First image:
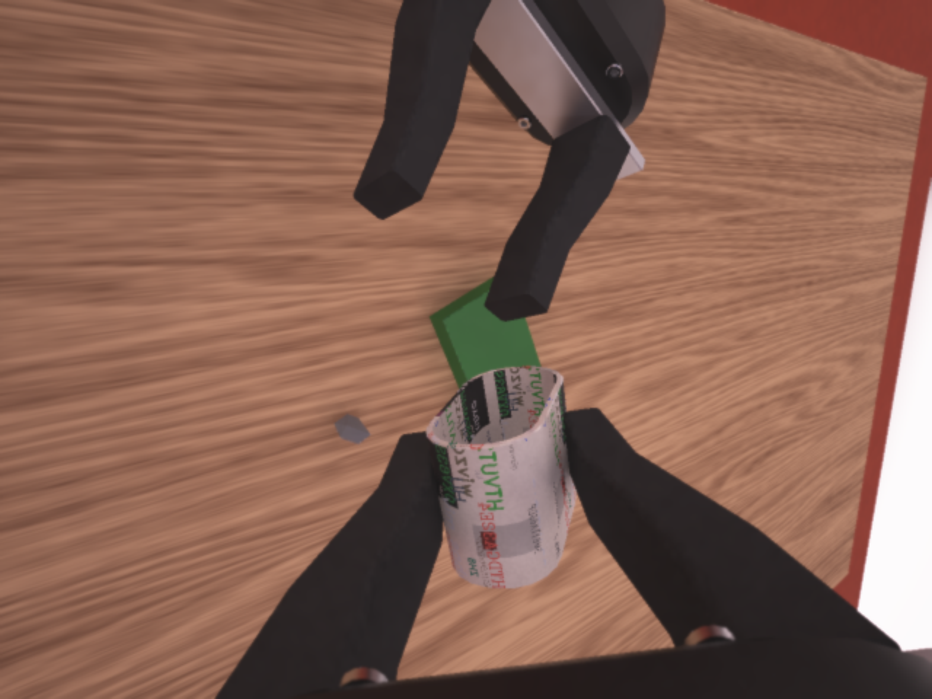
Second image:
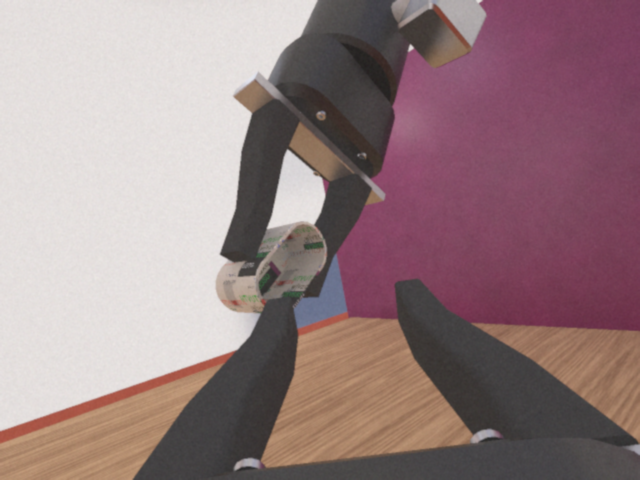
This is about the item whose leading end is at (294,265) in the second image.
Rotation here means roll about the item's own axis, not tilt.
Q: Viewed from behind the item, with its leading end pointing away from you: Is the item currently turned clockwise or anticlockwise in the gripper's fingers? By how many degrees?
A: anticlockwise, 19°
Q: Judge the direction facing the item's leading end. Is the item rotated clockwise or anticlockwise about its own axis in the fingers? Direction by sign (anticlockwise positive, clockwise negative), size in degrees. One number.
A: -19
